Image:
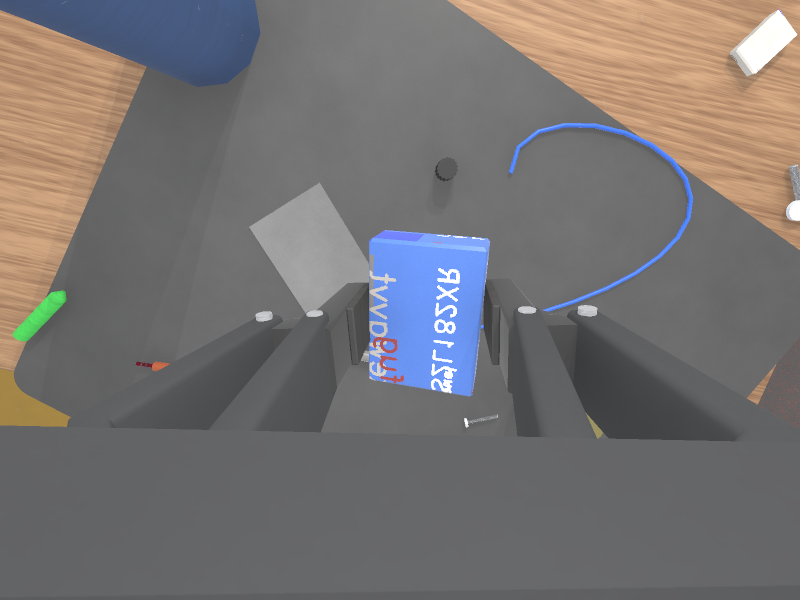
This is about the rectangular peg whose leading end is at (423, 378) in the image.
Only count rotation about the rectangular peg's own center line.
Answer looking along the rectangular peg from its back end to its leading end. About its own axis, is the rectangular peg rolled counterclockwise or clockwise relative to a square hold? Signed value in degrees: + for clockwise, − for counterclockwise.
8
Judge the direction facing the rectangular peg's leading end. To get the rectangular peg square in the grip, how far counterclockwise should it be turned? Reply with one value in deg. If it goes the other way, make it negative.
-8
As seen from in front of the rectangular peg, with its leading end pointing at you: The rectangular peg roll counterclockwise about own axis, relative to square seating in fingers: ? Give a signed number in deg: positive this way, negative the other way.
8
